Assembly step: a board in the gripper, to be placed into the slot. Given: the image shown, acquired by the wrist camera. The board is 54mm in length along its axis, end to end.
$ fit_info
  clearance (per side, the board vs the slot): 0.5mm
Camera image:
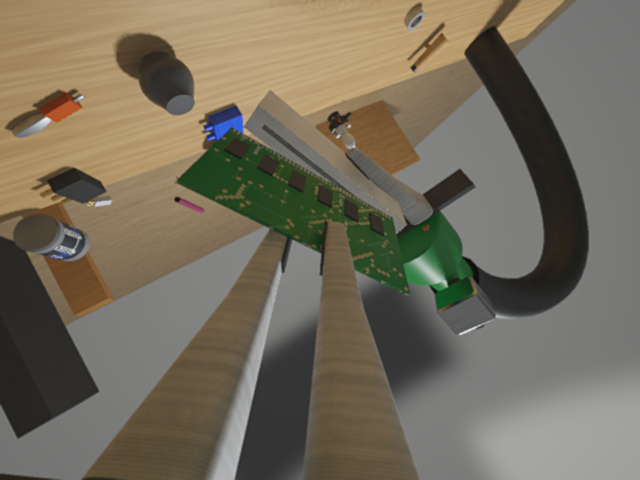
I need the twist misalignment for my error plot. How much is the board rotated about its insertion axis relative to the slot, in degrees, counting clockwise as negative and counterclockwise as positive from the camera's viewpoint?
10°
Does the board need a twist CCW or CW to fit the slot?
It needs a 10° twist CW.
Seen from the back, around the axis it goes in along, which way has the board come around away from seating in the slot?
Counterclockwise
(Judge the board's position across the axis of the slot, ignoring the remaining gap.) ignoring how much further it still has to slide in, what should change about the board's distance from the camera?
make it farther
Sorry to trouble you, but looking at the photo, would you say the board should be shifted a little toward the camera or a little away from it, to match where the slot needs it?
away
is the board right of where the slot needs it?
no
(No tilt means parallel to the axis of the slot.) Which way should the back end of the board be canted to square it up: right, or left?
It should be canted right.
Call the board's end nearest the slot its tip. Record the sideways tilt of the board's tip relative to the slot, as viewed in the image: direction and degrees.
Right, 3°
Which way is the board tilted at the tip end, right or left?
Right
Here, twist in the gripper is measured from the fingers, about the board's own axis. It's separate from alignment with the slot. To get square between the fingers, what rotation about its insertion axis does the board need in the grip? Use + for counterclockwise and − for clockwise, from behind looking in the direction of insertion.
28°
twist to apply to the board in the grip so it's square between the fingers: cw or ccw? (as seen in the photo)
ccw
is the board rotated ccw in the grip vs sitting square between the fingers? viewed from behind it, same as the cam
no
